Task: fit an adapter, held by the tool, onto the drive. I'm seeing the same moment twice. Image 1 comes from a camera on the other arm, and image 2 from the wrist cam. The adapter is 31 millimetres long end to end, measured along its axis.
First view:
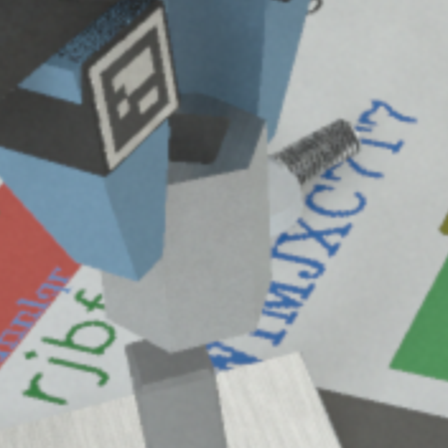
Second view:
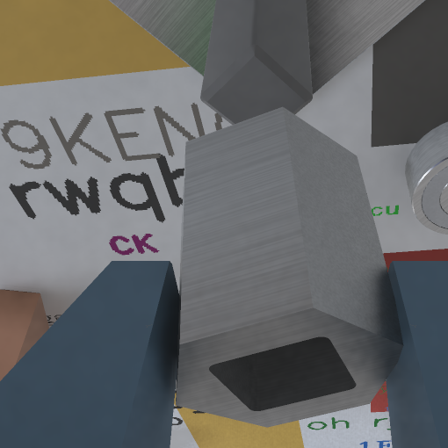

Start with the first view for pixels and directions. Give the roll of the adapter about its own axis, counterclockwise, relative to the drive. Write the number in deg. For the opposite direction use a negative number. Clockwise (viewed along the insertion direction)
-25
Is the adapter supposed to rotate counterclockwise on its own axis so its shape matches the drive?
yes
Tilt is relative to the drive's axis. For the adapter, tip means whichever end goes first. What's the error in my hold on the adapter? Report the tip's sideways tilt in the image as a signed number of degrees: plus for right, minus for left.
-4°
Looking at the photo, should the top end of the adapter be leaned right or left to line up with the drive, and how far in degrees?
Left, 4°
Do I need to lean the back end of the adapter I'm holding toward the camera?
Yes.
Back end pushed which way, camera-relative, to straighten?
Toward the camera.
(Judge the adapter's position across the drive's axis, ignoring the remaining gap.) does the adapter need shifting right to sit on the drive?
no
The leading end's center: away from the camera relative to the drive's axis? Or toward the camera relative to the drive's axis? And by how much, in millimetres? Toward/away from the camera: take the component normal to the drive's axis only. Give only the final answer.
toward, 2.1 mm
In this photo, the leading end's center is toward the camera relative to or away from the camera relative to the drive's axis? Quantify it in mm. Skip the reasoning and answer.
toward, 2.1 mm
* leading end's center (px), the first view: (190, 300)
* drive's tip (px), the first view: (168, 355)
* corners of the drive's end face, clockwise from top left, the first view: (129, 342), (193, 326), (208, 368), (142, 385)
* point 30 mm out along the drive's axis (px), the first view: (141, 213)
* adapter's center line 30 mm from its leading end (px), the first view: (179, 140)
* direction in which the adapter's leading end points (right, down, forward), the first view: [-0.05, 0.81, 0.58]
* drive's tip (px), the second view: (256, 101)
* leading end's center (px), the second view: (266, 184)
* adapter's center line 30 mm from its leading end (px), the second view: (285, 372)
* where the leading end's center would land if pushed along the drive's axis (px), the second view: (267, 130)
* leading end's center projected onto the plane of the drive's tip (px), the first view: (200, 358)
